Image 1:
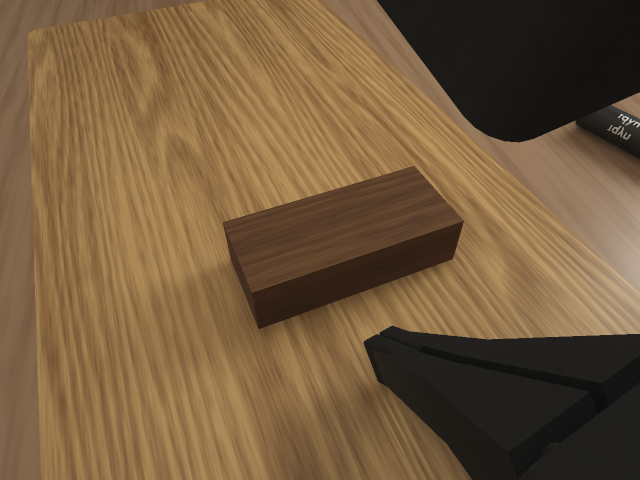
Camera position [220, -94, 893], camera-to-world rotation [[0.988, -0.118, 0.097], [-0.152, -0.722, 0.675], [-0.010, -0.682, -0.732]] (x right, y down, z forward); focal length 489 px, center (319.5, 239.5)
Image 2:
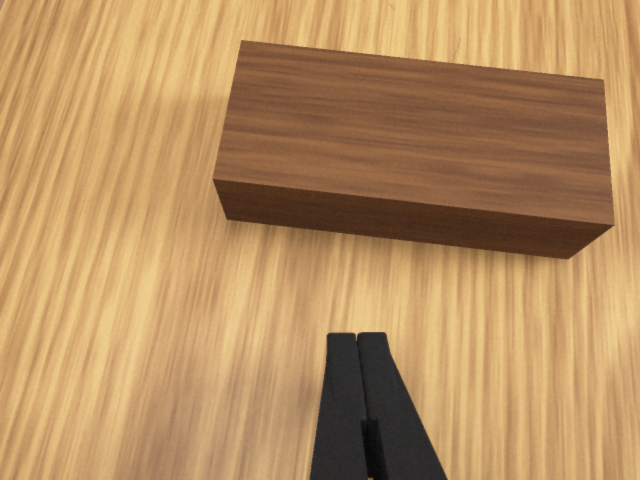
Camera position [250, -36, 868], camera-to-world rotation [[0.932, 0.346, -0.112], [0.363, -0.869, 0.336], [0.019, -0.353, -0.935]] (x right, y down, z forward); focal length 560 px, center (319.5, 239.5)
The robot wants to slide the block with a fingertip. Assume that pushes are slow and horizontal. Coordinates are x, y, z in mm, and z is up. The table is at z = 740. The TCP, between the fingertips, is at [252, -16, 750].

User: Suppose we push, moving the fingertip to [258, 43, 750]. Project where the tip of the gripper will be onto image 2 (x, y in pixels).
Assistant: [458, 140]

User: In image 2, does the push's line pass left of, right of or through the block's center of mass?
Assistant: Right of it

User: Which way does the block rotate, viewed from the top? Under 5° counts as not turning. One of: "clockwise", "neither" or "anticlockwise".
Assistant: anticlockwise

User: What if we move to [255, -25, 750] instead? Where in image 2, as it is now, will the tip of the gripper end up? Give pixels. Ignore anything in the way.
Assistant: [354, 407]
